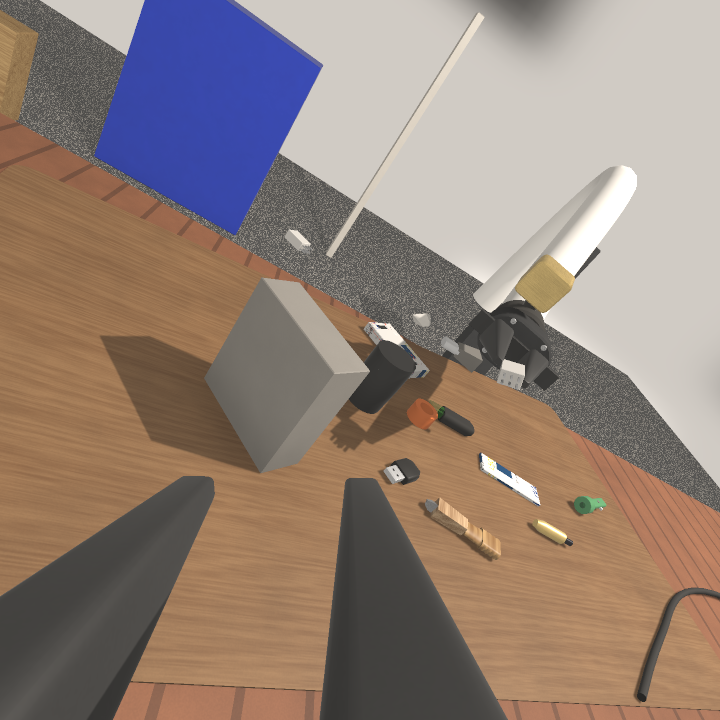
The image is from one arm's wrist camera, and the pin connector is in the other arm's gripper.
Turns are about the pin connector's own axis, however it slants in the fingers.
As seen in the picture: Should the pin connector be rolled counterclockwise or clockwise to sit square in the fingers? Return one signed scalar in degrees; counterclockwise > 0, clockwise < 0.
-26

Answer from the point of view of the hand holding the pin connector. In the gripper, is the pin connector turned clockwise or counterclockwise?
clockwise

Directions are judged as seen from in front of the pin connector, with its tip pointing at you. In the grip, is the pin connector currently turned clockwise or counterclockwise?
counterclockwise

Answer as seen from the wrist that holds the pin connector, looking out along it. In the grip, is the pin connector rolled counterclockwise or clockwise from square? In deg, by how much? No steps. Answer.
clockwise, 26 degrees
